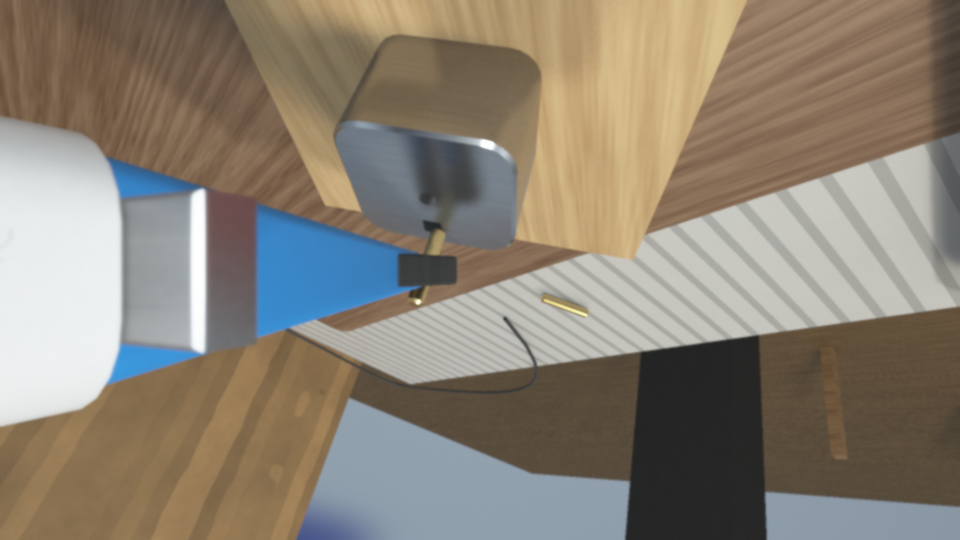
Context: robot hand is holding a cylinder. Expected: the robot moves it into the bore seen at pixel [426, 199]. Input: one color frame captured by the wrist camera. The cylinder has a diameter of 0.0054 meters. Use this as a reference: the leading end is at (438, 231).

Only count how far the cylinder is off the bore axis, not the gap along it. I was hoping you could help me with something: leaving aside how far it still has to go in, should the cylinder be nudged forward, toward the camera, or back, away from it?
forward
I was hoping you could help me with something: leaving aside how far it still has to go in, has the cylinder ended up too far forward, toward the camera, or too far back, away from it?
back
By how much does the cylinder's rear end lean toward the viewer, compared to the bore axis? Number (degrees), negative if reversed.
0
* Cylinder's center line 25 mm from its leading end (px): (417, 294)
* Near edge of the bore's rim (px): (428, 193)
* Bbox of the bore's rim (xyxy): [417, 192, 436, 205]
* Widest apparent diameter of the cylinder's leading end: 10 px
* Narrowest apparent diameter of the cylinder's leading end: 5 px
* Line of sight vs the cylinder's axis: 58 deg
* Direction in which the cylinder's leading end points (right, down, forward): [0.23, -0.84, 0.48]
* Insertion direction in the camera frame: [0.23, -0.84, 0.48]
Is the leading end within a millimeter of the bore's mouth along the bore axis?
Yes
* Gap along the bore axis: 0.2 mm
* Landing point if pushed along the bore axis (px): (438, 231)
